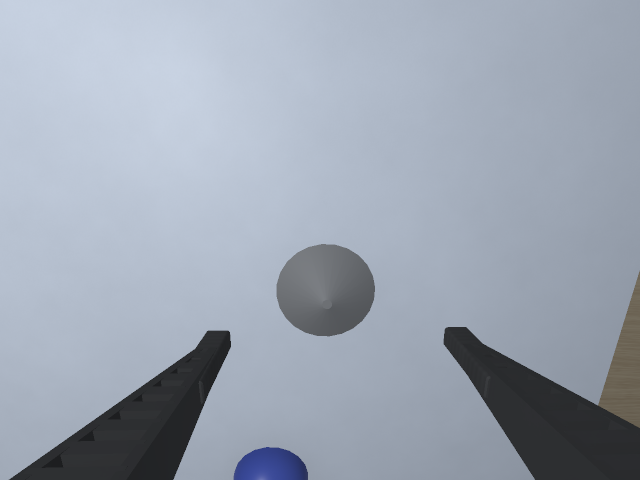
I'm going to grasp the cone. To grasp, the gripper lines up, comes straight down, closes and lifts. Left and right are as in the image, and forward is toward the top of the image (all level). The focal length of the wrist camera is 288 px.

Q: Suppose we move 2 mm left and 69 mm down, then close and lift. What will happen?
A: It slips out as the fingers close.

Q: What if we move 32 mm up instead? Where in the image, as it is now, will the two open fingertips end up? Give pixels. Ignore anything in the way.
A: [203, 393] and [485, 388]

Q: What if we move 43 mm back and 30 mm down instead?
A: [251, 377] and [413, 374]

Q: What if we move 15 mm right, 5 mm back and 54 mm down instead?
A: [279, 297] and [427, 295]

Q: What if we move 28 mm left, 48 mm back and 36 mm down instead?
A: [205, 379] and [362, 376]

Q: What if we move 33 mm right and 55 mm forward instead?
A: [305, 213] and [538, 211]

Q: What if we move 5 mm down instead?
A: [233, 333] and [439, 330]

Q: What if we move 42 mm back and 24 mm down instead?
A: [248, 383] and [417, 380]
